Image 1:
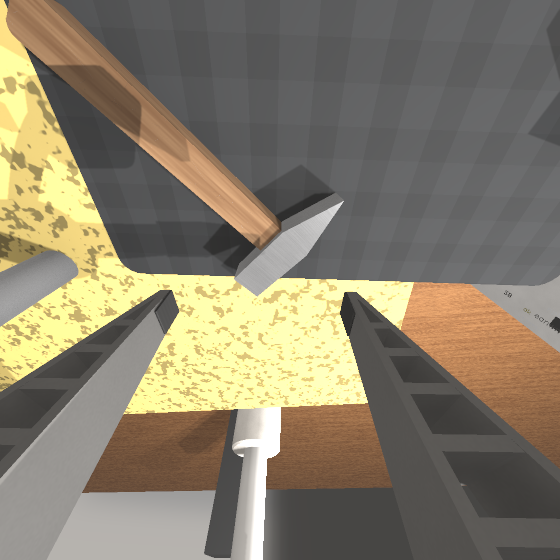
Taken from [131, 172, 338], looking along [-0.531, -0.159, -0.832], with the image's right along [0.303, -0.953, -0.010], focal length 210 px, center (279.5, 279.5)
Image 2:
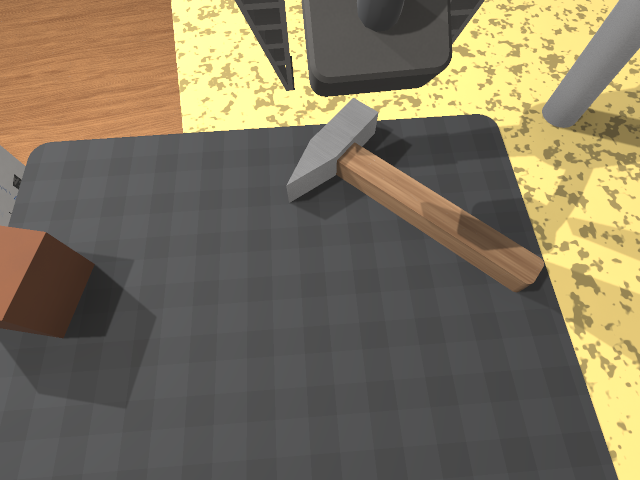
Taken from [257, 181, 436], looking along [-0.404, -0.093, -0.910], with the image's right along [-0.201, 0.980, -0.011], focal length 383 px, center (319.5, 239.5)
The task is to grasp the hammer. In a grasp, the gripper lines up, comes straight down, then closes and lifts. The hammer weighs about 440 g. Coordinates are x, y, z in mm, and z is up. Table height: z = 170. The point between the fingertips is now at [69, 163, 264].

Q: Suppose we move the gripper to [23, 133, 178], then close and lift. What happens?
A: A finger catches its edge, and pushes it aside.
